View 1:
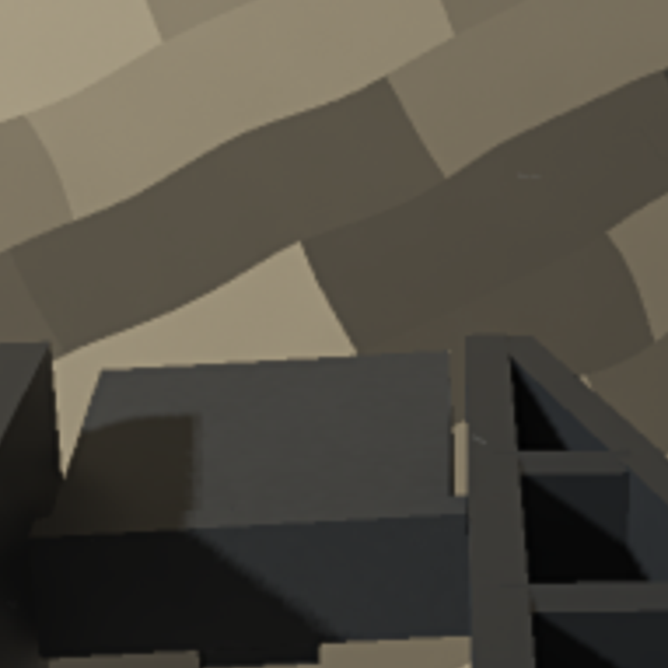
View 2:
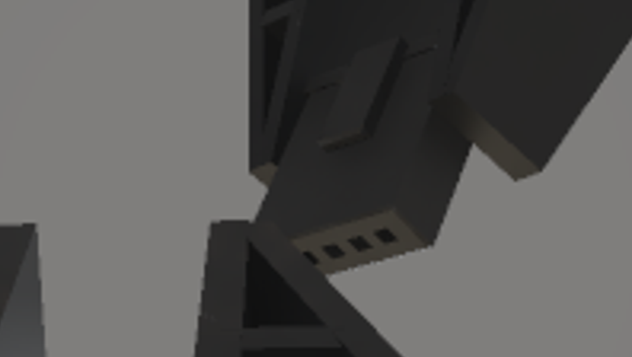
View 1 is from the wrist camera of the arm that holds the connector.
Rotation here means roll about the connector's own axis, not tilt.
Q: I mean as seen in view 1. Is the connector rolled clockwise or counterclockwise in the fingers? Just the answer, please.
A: counterclockwise

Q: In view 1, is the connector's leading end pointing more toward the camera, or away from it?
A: away
